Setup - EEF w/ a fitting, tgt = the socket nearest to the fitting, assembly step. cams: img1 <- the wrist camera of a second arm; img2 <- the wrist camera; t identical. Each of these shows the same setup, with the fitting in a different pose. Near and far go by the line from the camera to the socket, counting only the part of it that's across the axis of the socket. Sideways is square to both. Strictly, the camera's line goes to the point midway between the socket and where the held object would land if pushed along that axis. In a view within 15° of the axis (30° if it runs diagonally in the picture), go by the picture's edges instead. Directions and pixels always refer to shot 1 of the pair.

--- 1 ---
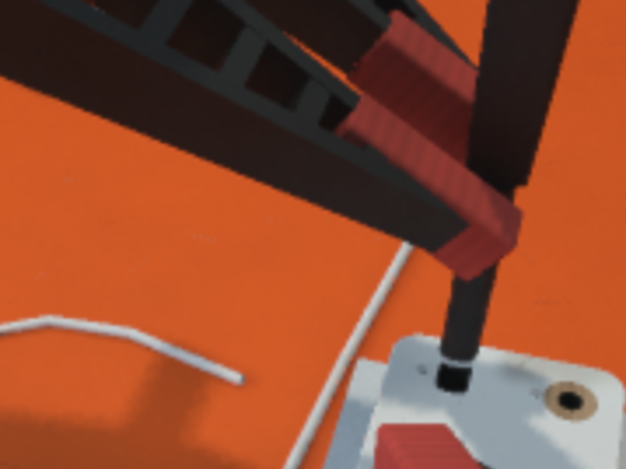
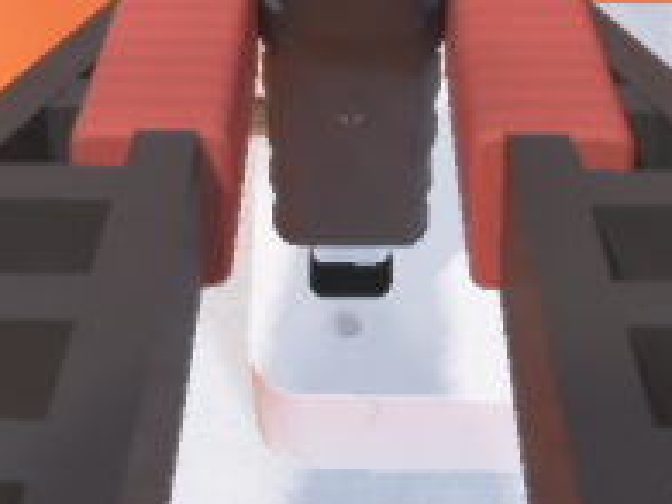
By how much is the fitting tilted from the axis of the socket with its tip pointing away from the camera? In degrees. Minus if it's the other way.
0
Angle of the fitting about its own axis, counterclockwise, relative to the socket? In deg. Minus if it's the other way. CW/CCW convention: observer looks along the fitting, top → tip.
0
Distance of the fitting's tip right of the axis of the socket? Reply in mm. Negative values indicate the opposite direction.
0
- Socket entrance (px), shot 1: (453, 376)

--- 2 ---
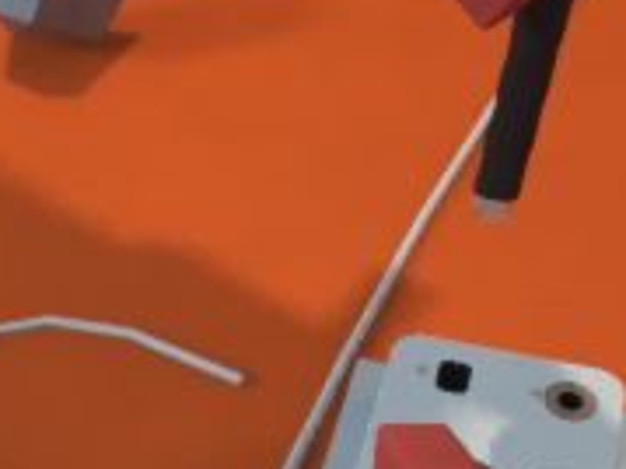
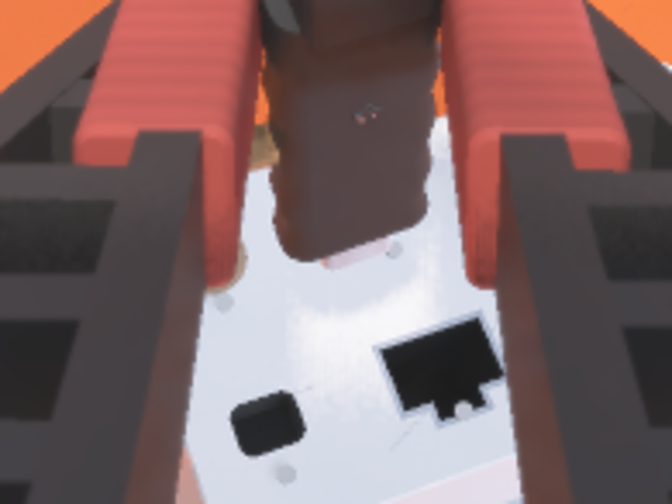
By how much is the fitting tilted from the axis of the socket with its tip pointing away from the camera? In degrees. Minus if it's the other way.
-8
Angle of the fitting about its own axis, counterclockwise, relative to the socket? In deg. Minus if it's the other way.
-1
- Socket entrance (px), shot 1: (453, 376)

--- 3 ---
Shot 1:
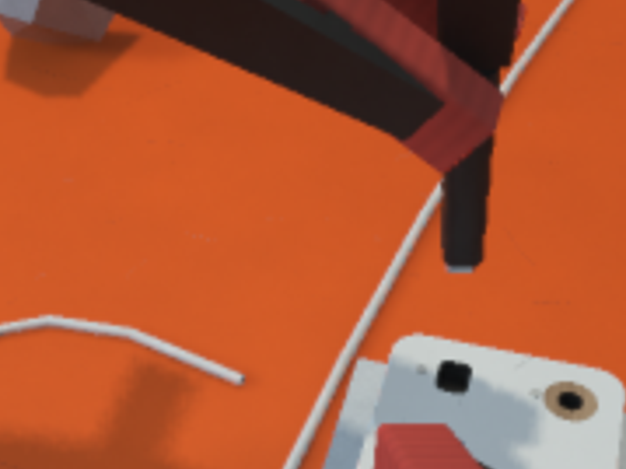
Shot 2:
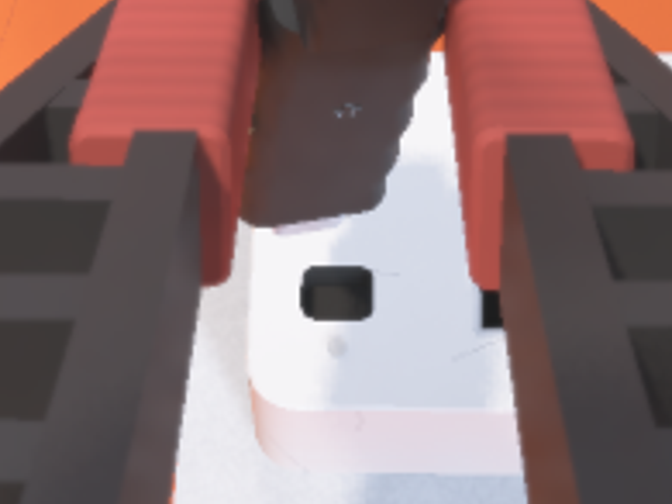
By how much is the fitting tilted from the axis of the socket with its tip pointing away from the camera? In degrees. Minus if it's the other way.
+6
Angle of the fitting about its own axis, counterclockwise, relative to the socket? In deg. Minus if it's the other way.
+13
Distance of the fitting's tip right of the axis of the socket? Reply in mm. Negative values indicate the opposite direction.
-3
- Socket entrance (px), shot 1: (453, 376)

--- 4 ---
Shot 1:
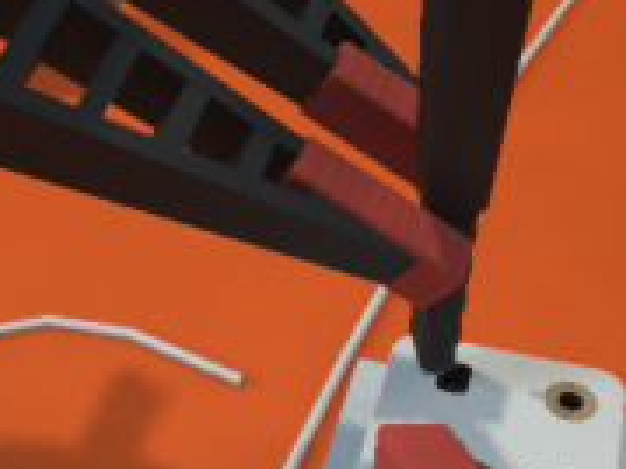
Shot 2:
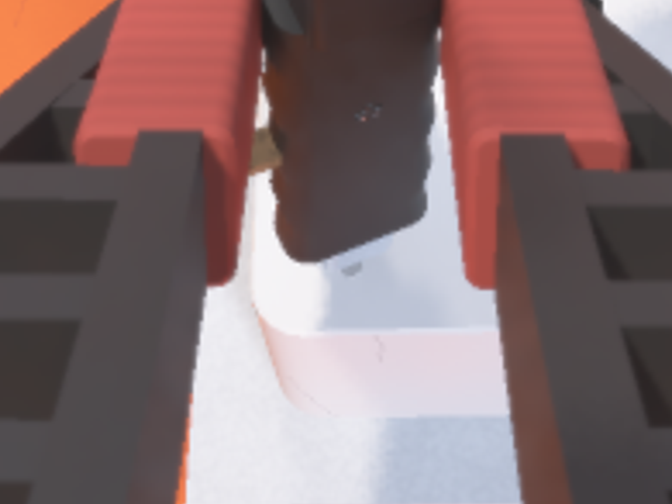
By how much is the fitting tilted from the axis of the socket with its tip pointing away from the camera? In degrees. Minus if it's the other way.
+5
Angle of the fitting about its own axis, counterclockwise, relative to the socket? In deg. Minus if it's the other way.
+23
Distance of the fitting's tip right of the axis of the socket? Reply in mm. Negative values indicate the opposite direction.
-4
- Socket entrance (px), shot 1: (453, 376)
